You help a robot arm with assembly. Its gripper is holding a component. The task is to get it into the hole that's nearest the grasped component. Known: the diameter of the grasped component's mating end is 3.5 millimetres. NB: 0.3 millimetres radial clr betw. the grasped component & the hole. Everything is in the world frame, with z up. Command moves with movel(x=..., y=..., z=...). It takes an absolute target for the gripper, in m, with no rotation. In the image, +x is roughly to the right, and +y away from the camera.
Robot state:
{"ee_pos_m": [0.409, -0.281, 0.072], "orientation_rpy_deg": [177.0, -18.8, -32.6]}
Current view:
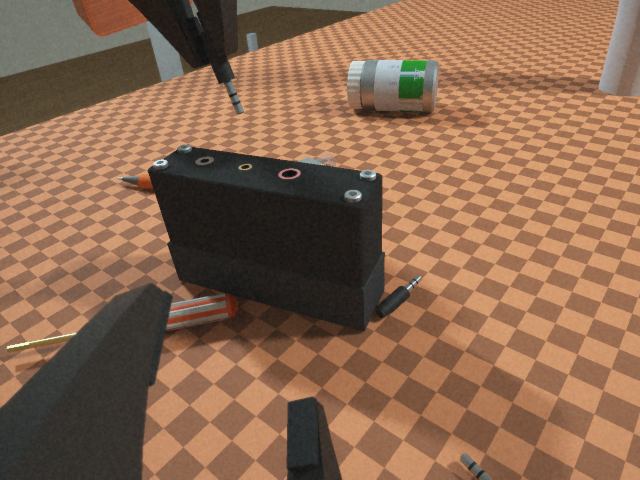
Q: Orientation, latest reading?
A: [177.0, -18.8, -32.6]
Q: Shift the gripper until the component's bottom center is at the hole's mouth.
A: movel(x=0.407, y=-0.280, z=0.047)
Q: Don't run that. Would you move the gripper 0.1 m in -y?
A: movel(x=0.409, y=-0.381, z=0.072)
